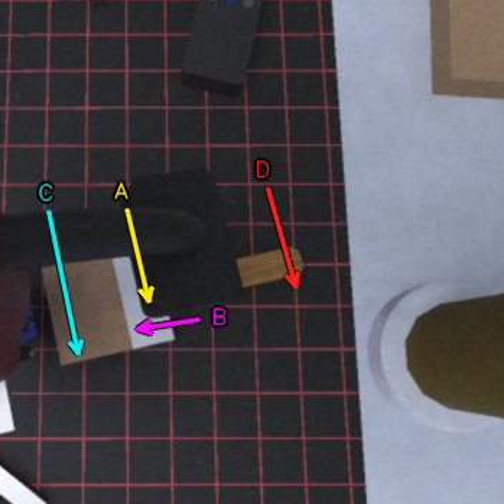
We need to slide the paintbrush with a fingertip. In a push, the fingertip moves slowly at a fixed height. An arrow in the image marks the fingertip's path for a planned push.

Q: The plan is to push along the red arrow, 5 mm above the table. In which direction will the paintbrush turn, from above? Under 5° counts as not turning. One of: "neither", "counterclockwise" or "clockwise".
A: clockwise
